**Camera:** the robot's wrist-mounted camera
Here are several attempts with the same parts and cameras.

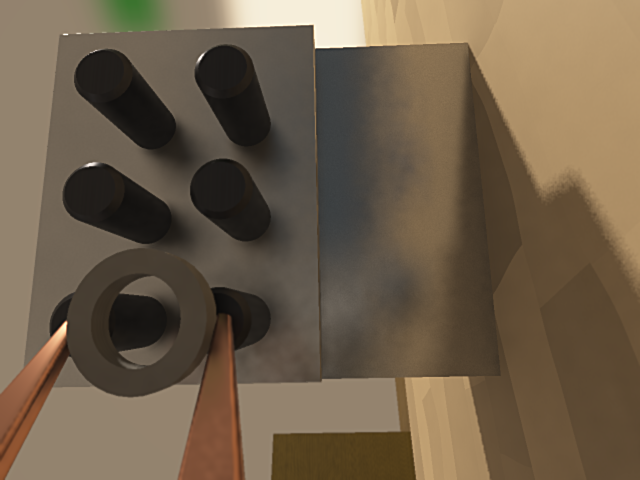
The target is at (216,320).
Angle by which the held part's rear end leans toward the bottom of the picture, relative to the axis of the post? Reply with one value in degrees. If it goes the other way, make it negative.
0
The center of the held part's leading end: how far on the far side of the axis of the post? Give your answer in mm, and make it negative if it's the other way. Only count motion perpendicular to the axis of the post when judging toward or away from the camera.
18
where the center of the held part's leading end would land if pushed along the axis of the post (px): (158,319)
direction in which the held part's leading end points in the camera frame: [0.09, 0.18, 0.98]

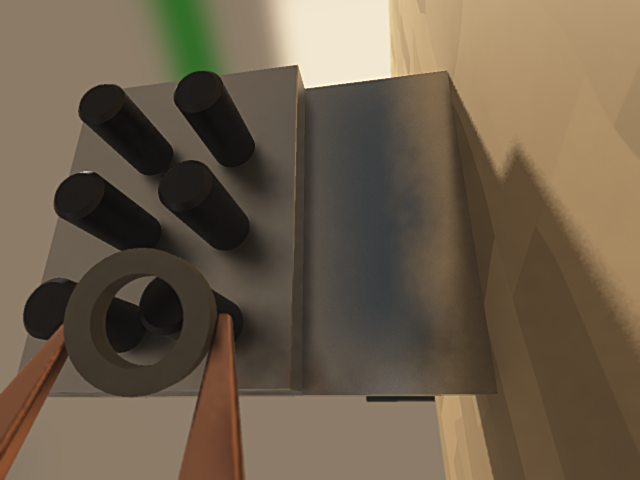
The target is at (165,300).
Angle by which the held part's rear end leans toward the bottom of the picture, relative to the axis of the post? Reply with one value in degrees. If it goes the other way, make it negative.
7
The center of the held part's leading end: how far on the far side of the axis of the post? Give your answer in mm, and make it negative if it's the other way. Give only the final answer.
-3
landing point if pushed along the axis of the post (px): (162,324)
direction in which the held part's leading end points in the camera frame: [0.01, 0.18, 0.98]

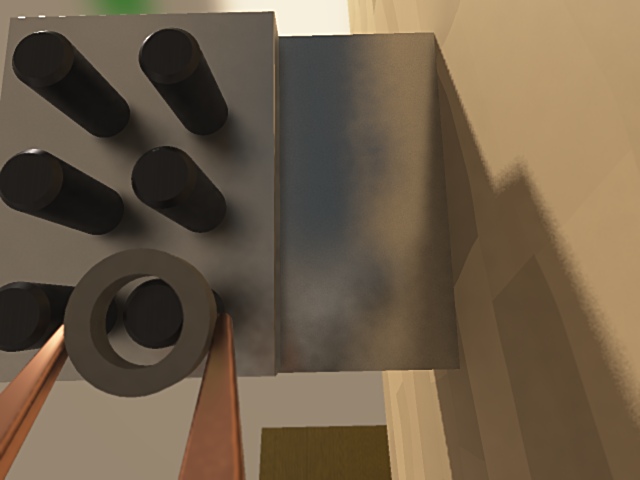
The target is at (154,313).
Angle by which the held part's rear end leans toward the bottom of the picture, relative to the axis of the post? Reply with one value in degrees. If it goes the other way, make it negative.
0
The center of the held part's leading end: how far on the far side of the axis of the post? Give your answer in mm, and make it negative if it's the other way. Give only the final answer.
1
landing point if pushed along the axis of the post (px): (151,319)
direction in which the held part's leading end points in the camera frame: [0.01, 0.17, 0.99]

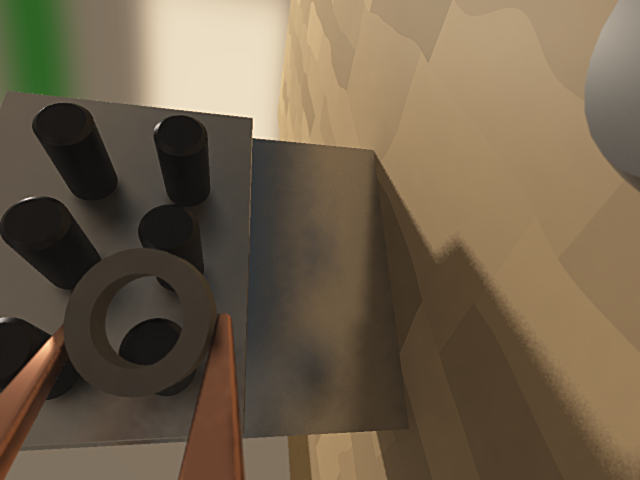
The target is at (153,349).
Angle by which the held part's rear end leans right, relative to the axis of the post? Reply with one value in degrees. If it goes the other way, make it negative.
-12
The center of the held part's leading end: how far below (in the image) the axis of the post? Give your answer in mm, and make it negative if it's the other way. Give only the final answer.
-6
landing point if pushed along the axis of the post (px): (155,328)
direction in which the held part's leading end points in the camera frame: [0.01, 0.18, 0.98]

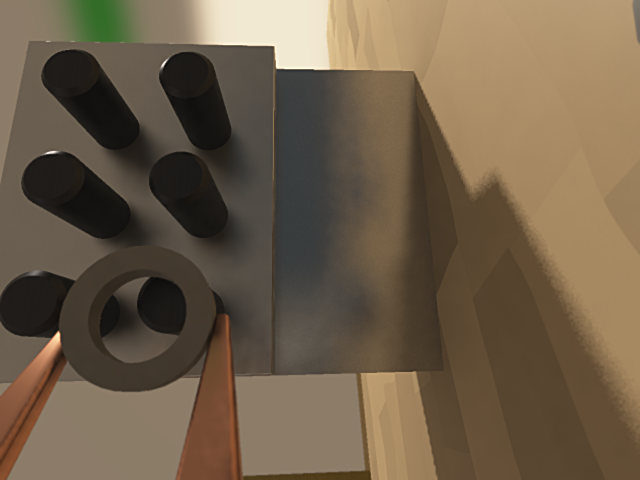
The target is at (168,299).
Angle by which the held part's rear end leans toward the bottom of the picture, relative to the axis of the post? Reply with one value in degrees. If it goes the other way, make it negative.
-6
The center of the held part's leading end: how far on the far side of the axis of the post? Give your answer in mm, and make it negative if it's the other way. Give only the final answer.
1
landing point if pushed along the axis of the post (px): (156,321)
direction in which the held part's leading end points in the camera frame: [-0.12, 0.35, 0.93]
